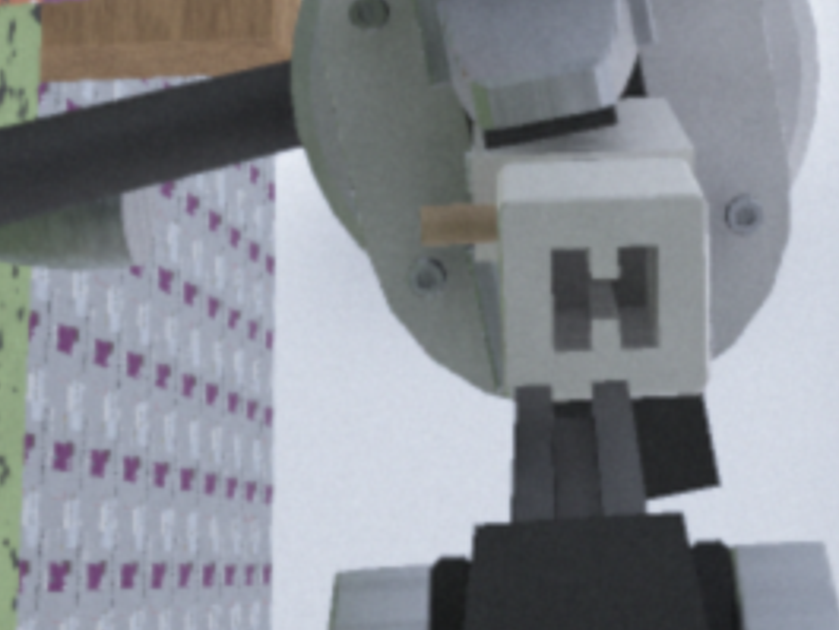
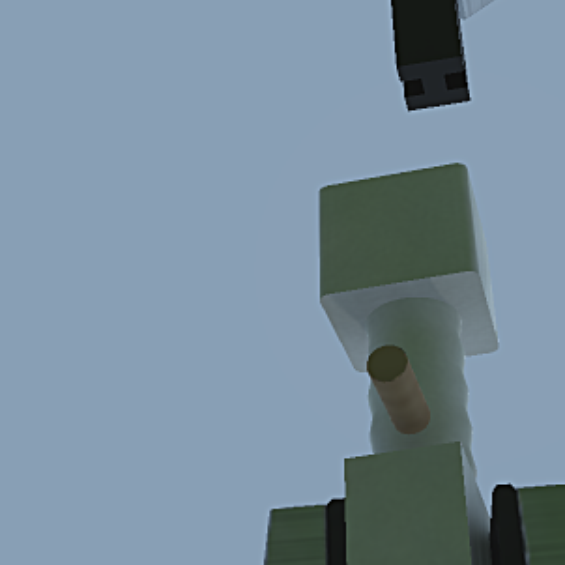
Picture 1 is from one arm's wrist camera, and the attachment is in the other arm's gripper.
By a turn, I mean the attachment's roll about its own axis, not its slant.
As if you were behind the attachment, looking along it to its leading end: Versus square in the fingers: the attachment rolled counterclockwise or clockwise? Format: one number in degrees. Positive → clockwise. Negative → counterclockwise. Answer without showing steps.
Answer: -10
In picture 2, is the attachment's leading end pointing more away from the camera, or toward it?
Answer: Away
